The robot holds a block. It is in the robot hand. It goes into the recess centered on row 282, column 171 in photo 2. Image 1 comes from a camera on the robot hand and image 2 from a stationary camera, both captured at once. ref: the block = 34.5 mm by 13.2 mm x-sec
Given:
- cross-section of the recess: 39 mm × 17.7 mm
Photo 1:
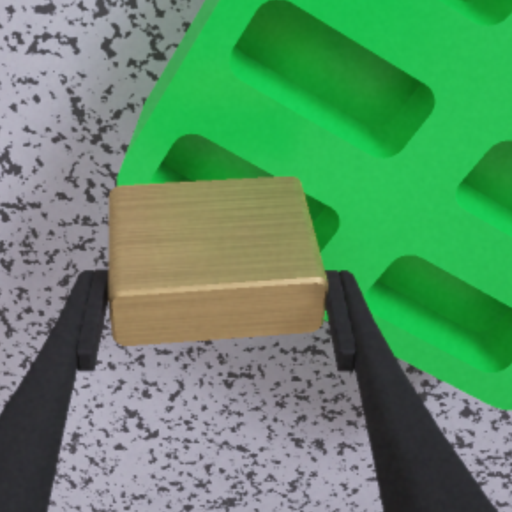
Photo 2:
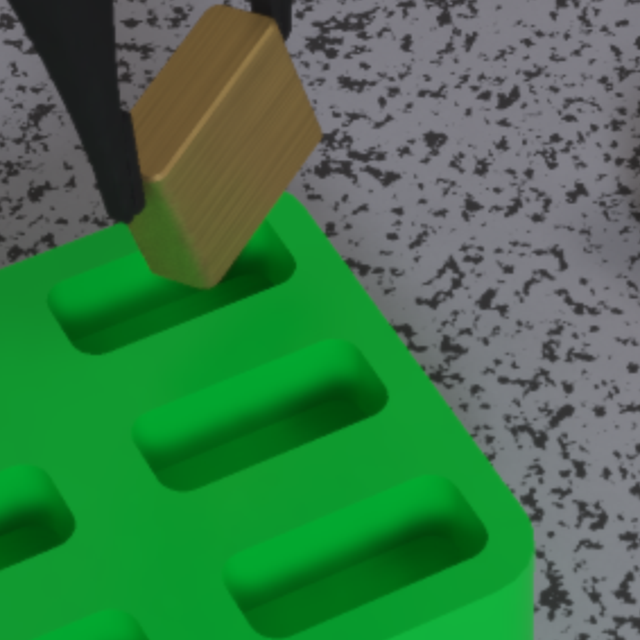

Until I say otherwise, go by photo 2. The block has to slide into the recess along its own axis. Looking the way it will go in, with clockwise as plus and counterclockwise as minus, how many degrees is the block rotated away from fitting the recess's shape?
-30°
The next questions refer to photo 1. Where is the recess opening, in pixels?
(245, 204)
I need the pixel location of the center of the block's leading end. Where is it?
(206, 206)
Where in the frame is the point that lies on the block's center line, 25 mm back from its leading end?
(219, 310)
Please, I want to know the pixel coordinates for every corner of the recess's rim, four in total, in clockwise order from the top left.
(184, 125), (348, 217), (301, 275), (142, 191)
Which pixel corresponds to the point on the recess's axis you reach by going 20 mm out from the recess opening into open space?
(241, 259)
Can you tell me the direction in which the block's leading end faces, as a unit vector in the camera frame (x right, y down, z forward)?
[-0.11, -0.65, 0.75]
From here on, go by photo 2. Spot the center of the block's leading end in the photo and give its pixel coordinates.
(237, 202)
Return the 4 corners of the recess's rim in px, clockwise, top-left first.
(37, 290), (256, 205), (305, 274), (83, 362)
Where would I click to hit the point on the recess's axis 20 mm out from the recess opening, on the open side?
(162, 193)
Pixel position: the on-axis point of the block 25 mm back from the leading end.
(187, 93)
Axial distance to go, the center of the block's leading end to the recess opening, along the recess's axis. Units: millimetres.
17.1 mm
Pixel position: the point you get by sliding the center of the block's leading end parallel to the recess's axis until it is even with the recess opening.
(244, 277)
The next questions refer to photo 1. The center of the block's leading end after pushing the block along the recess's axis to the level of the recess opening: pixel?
(213, 163)
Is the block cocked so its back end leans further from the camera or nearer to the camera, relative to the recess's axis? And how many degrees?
Further, 10 degrees
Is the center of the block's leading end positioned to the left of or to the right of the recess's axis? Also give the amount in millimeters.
Left, 7.6 mm
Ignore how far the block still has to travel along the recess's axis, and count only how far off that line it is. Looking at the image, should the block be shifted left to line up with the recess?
No
